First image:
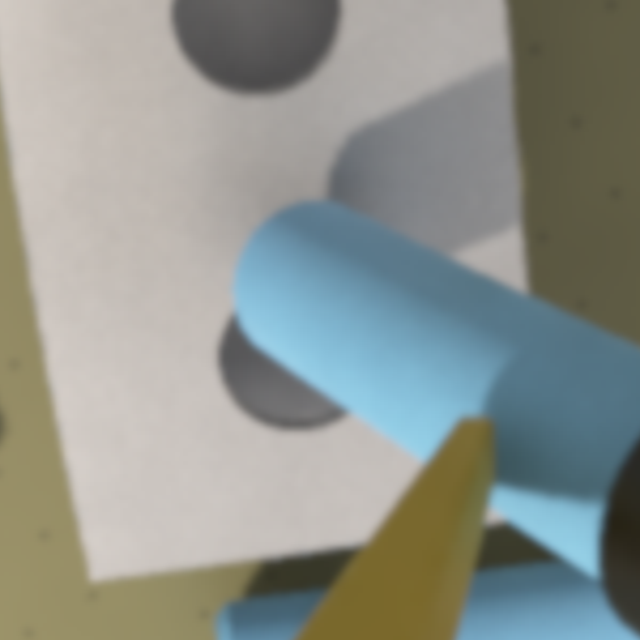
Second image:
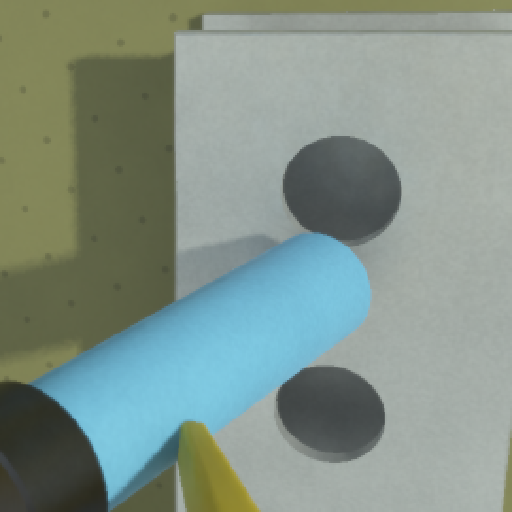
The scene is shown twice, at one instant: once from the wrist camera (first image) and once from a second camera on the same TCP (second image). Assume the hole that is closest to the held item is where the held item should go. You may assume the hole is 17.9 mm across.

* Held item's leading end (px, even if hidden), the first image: x=301, y=276
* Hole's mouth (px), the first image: x=299, y=357
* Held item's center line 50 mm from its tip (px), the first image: x=580, y=437
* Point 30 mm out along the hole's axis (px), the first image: x=324, y=480
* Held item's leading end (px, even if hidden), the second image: x=323, y=282
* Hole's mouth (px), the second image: x=339, y=192
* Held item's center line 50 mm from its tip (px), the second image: x=125, y=409
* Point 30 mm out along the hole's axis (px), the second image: x=318, y=255
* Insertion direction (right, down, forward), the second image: [0.36, -0.31, 0.88]
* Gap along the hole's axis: 7.8 mm
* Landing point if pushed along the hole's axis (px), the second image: x=328, y=265
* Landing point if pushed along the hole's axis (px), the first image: x=295, y=251
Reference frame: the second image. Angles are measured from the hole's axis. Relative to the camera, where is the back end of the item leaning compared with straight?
Away from the camera
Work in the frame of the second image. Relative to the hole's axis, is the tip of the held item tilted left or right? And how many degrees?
Right, 20.6°
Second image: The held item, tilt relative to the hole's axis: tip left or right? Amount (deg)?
Right, 20.6°
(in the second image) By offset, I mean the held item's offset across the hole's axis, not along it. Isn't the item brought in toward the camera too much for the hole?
No
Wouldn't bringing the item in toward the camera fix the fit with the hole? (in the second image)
Yes
